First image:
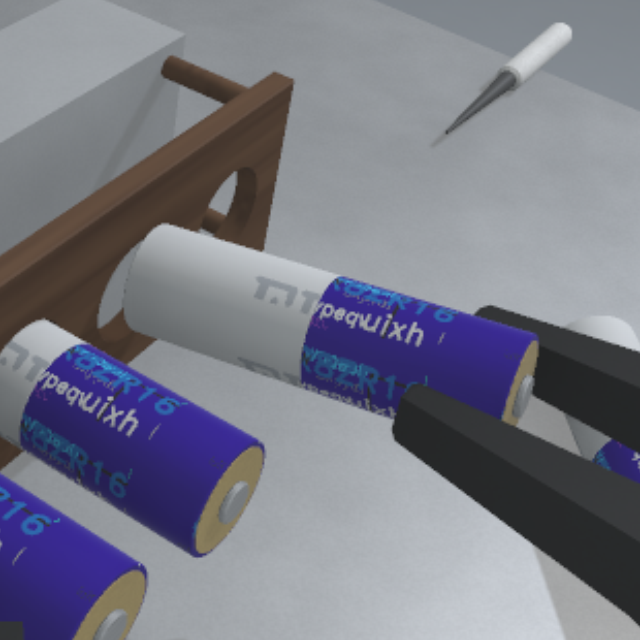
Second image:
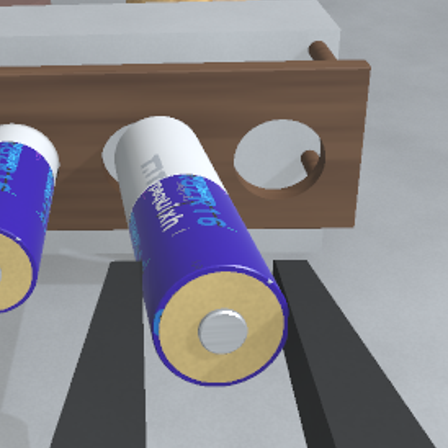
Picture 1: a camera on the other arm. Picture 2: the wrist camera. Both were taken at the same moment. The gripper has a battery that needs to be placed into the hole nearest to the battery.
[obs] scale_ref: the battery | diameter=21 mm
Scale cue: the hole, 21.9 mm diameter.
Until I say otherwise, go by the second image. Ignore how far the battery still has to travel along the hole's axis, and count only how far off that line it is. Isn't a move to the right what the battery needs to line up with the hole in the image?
No

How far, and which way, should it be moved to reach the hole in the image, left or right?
3 mm left

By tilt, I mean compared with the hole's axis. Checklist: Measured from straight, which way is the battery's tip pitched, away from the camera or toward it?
The tip is pitched 6° away from the camera.

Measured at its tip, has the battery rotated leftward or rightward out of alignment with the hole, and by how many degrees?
Leftward, 6°

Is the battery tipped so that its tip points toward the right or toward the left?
Its tip points toward the left.

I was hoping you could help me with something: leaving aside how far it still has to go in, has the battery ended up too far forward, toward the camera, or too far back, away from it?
forward
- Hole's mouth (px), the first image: [133, 289]
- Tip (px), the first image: [150, 277]
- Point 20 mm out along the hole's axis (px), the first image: [222, 336]
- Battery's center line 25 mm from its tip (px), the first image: [271, 316]
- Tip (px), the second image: [157, 157]
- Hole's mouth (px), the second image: [146, 162]
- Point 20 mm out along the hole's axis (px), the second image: [147, 206]
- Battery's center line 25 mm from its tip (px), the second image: [174, 201]
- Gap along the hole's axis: 2 mm
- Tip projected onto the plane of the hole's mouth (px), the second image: [157, 153]
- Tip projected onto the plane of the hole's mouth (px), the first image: [143, 273]
